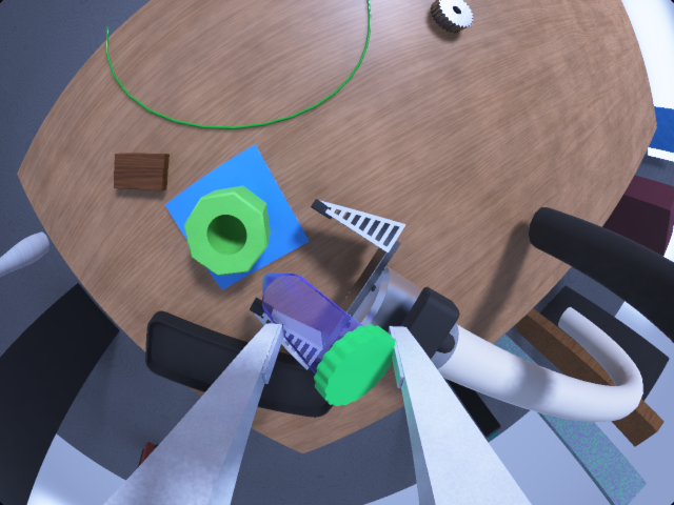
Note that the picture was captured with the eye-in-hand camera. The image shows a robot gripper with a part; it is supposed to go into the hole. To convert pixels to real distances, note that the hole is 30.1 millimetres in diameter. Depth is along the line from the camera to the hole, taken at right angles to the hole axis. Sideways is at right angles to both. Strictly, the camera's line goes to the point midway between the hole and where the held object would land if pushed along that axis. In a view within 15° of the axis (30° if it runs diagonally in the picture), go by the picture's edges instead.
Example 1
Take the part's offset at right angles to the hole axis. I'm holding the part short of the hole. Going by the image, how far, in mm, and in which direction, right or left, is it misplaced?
35.4 mm, right
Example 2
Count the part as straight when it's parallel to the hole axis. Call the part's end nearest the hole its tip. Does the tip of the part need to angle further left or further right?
Further right
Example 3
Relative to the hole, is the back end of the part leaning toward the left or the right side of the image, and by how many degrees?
Toward the right side, 23.8 degrees
